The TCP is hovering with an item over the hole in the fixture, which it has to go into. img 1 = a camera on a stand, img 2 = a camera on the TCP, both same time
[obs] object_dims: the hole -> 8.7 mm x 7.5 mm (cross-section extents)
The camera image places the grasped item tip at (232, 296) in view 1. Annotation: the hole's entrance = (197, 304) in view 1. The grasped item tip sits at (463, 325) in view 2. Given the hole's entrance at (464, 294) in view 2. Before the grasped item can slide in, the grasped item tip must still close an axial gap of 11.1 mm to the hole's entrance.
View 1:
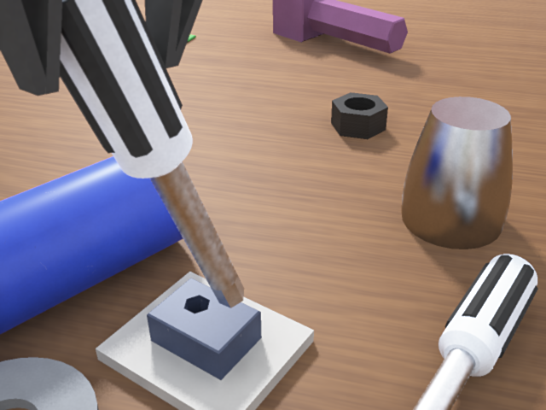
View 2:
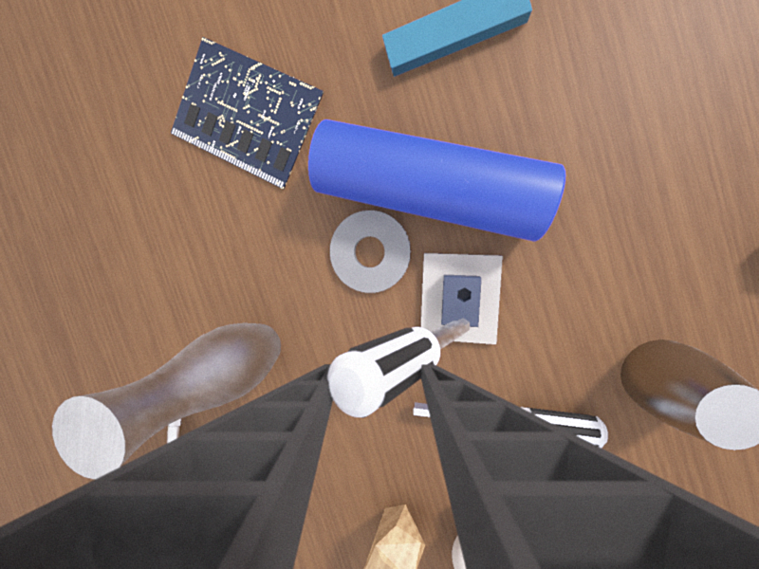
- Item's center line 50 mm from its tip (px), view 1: (172, 182)
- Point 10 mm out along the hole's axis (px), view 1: (194, 279)
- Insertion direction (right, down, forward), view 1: [0.00, 0.83, 0.55]
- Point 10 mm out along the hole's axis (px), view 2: (465, 297)
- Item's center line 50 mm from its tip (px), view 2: (429, 343)
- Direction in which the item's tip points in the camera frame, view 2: [0.50, -0.04, 0.87]
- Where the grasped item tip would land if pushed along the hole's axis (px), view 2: (461, 320)
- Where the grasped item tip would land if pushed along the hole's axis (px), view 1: (234, 324)

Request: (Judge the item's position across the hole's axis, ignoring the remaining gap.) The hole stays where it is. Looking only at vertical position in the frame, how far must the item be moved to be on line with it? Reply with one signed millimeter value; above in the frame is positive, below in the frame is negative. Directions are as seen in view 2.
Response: +15.0 mm

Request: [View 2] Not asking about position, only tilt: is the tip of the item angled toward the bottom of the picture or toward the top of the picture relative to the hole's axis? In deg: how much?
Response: Down, 3°
